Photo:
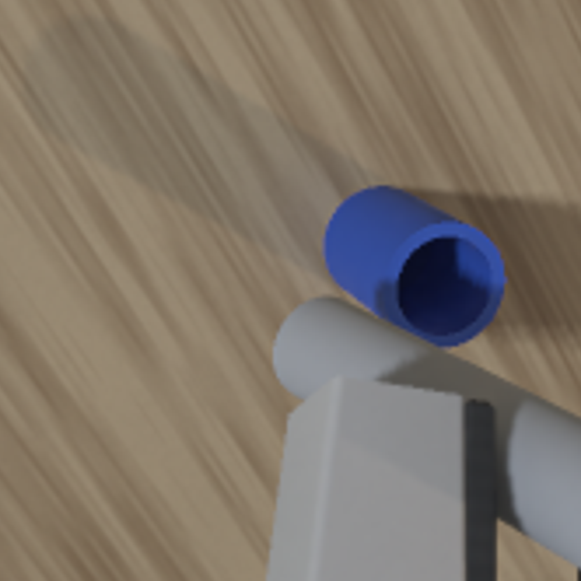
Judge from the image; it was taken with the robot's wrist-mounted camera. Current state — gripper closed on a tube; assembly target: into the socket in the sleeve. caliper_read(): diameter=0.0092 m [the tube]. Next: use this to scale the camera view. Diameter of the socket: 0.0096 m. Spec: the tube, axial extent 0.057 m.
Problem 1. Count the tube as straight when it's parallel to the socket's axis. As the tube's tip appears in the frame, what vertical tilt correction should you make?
Tip tilted down
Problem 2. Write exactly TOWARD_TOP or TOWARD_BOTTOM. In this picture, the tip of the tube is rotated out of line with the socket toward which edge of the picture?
TOWARD_TOP
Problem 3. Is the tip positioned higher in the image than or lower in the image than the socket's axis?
Lower
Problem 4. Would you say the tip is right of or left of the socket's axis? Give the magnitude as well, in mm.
Left, 14.7 mm
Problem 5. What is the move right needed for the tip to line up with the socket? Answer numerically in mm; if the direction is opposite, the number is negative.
14.7
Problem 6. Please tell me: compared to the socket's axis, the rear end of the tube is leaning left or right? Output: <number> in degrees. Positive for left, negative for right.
-15
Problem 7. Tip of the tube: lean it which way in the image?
Right
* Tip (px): (319, 347)
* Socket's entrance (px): (445, 286)
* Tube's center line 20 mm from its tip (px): (456, 422)
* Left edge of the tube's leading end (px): (273, 357)
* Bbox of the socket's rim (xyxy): [396, 236, 492, 335]
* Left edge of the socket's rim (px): (396, 290)
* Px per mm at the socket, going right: 10.0
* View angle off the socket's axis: 25 degrees
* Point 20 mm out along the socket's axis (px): (532, 343)
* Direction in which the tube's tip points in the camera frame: [-0.58, -0.28, 0.77]
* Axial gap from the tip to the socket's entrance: 8.1 mm
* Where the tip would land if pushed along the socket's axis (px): (294, 323)
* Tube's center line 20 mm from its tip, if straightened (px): (396, 419)
